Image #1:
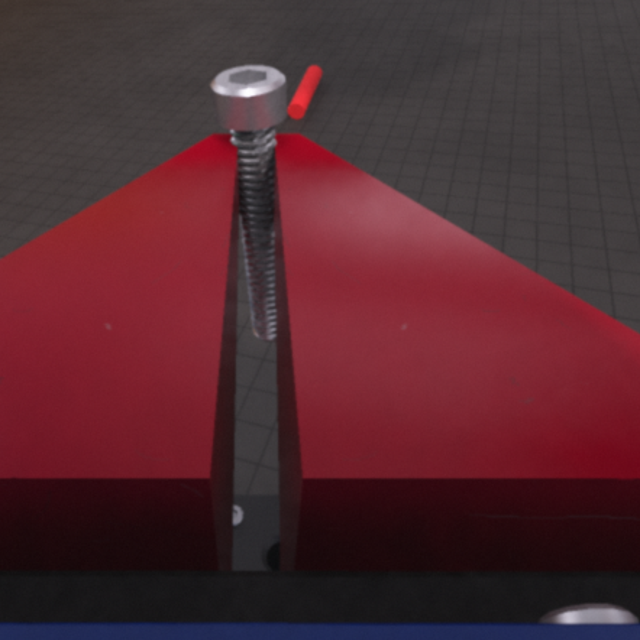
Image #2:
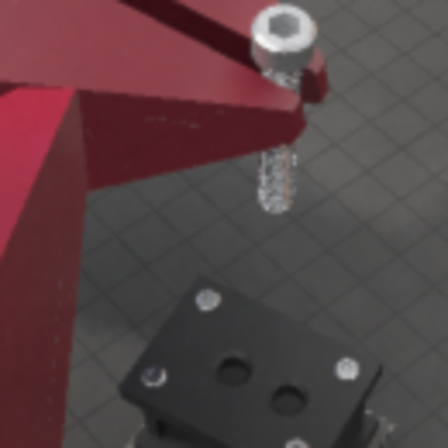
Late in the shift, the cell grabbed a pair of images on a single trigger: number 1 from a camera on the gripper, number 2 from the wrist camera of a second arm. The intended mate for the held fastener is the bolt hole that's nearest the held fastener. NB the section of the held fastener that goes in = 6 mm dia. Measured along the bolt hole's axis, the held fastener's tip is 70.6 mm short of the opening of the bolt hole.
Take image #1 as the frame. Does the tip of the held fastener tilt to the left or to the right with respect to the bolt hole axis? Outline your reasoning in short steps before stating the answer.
Tip at (271, 329)
30 mm back along its center line: (255, 163)
If it were straight, that would be at (264, 168)
The difference has a component of 8.5 px to the left
At about 7.54 px/mm, that's 8.5 / 7.54 = 1.1 mm
Its rear end leans asin(1.1 / 30) = 2° that way, so its tip points to the right
Final answer: right
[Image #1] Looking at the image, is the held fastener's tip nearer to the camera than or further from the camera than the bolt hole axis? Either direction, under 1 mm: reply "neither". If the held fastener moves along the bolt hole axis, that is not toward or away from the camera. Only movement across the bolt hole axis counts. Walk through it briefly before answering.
Image #1: tip at (271, 329), bolt hole at (281, 555)
Image #2: tip at (275, 199), bolt hole at (287, 396)
Let g be the gap along the axis, d the offset away from image #1's camera, and s the offset to the right in image #1
s ≈ 0.0 mm
In image #1 it looks 30.3 mm out along the axis: 0.43 g + 0.9 d = 30.3
In image #2 it looks 32.7 mm out along the axis: 0.46 g - 0.45 d - 0.77 s = 32.7
Solving: g = 70.9 mm, d = -0.2 mm
Final answer: neither
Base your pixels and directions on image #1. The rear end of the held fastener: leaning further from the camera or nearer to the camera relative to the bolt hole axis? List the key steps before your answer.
If it were straight, the held fastener would be seen about 43° from end-on
It's seen about 46° from end-on
Its rear end leans 46 - 43 = 3° further from the camera, so its tip points nearer to the camera
Final answer: further
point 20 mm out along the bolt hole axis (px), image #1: (279, 504)
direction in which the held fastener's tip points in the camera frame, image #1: [0.08, 0.87, 0.49]
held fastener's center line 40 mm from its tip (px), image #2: (283, 36)
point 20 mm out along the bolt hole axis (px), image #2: (285, 349)
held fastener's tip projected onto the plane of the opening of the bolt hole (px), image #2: (286, 395)
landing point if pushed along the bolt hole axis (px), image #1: (281, 556)
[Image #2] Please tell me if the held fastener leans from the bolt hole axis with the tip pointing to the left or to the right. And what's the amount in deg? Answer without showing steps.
left, 3°
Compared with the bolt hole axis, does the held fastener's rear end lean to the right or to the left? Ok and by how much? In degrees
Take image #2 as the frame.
right, 3°
